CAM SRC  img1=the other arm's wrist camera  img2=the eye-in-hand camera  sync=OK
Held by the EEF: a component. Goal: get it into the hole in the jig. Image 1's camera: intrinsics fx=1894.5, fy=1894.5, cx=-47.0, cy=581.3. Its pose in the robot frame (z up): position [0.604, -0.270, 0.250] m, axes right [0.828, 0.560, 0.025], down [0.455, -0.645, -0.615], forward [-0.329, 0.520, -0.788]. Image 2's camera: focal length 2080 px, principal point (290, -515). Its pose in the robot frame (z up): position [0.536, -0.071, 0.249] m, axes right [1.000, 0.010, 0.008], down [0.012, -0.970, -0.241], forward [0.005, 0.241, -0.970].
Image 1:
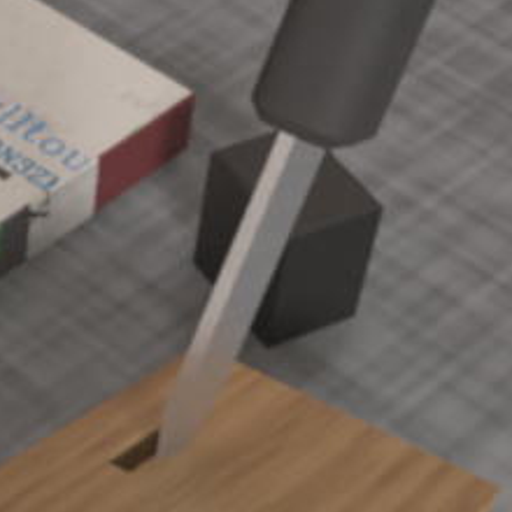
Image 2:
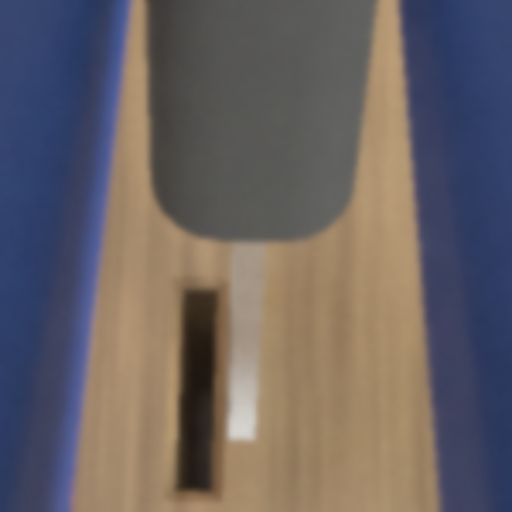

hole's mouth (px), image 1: (143, 446)
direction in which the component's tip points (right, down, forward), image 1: [-0.32, 0.85, 0.43]
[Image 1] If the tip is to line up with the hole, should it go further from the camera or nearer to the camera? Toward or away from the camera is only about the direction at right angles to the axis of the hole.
further
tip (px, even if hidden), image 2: (241, 379)
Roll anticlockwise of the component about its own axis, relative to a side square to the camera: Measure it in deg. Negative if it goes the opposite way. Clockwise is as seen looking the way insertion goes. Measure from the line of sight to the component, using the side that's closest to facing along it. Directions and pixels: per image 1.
-16
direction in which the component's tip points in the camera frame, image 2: [-0.03, 0.70, 0.72]
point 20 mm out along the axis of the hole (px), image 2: (190, 319)
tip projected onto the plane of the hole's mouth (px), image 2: (241, 381)
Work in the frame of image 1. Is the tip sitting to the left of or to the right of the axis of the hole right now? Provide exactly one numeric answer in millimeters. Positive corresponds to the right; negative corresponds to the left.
3.9
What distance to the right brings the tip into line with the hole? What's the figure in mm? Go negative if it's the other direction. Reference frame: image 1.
-3.9
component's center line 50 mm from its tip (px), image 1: (314, 115)
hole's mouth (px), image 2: (196, 385)
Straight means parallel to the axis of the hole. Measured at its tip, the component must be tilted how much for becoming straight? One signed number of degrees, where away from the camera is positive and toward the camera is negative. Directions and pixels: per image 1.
+6°
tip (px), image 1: (170, 453)
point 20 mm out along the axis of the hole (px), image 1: (187, 320)
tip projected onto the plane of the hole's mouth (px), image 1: (169, 457)
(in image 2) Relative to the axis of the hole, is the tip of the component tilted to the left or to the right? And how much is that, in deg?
left, 1 deg
